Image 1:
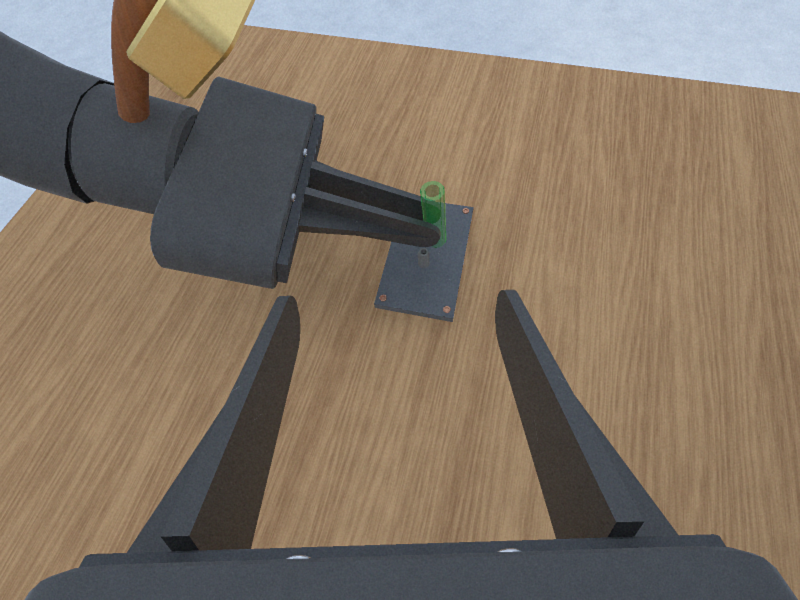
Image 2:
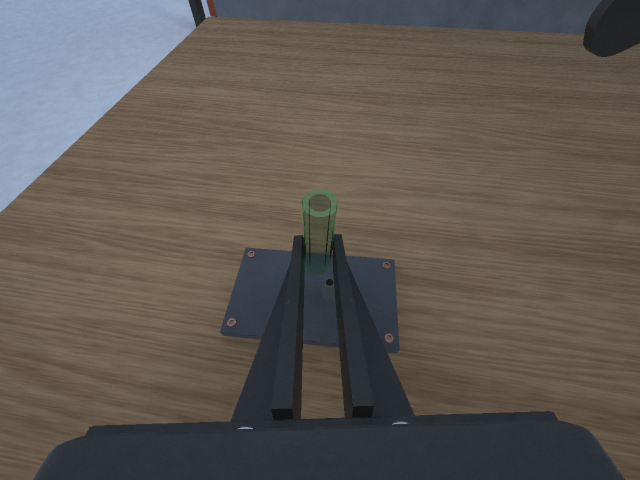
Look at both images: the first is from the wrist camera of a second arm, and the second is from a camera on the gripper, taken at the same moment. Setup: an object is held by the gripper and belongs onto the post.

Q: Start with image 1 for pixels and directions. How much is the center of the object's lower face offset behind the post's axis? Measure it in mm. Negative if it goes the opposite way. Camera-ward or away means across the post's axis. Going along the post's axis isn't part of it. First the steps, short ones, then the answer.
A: Image 1: lower end at (436, 239), post at (423, 251)
Image 2: lower end at (317, 263), post at (329, 282)
Let g be the gap along the axis, d the offset away from image 1's camera, and s the offset to the right in image 1
s ≈ 8.6 mm
In image 1 it looks 8.7 mm out along the axis: 0.54 g + 0.84 d - 0.02 s = 8.7
In image 2 it looks -7.0 mm across the axis (right is positive): -0.99 d - 0.12 s = -7.0
Solving: g = 7.1 mm, d = 6.0 mm
Answer: 6.0
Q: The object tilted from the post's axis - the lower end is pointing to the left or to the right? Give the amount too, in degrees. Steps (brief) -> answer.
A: Lower end at (436, 239)
50 mm back along its center line: (432, 192)
If it were straight, that would be at (438, 190)
The difference has a component of 6.0 px to the left
At about 1.72 px/mm, that's 6.0 / 1.72 = 3.5 mm
Its tail end leans asin(3.5 / 50) = 4° that way, so its lower end points to the right
Answer: 4° right
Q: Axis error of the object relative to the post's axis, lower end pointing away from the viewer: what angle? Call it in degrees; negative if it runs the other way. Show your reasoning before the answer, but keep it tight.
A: Lower end at (436, 239)
50 mm back along its center line: (432, 192)
If it were straight, that would be at (438, 190)
The difference has a component of 2.1 px toward the viewer
At about 1.34 px/mm, that's 2.1 / 1.34 = 1.6 mm
Its tail end leans asin(1.6 / 50) = 2° that way, so its lower end points away from the viewer
Answer: 2
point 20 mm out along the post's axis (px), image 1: (423, 235)
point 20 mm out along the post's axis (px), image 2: (330, 263)
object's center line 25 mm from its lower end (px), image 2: (318, 238)
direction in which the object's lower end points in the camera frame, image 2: [-0.03, 0.53, 0.85]
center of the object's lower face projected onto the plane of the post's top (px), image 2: (317, 269)
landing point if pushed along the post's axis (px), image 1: (435, 244)
